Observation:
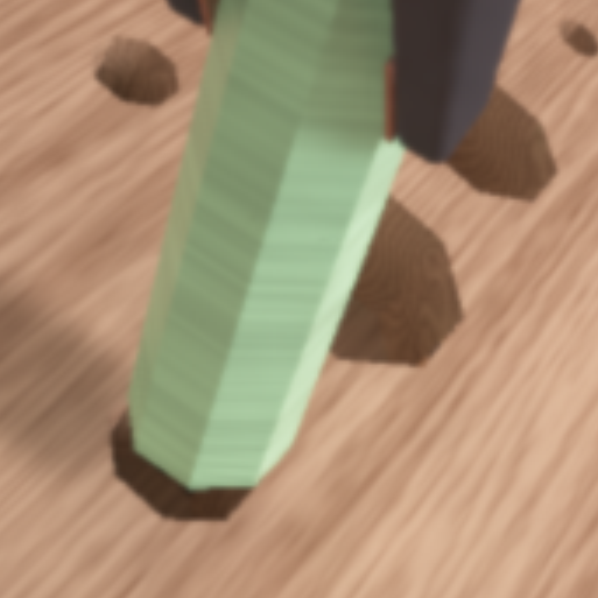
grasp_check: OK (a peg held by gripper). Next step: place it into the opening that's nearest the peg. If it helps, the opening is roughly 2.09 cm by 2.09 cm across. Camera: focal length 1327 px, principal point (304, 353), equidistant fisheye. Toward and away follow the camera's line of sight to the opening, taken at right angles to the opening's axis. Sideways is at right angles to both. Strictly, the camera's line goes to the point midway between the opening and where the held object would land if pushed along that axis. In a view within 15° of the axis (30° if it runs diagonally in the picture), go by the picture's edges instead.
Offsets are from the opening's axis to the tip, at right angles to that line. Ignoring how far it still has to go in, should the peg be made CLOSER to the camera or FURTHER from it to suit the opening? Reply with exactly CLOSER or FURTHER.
FURTHER
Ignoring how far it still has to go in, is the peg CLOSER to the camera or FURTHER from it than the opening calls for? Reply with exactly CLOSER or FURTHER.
CLOSER
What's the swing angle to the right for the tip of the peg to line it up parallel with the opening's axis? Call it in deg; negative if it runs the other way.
-13
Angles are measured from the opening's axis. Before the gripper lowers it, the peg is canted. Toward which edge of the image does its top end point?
Left
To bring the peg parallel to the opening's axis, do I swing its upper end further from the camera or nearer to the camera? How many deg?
1° nearer
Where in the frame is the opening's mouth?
(184, 449)
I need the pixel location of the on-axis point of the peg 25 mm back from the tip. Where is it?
(249, 286)
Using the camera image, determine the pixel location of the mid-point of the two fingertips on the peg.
(324, 54)
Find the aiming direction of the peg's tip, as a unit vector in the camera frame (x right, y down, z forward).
[-0.24, 0.65, 0.72]
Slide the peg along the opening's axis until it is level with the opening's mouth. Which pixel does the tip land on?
(179, 458)
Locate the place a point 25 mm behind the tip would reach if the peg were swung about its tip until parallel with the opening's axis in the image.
(290, 318)
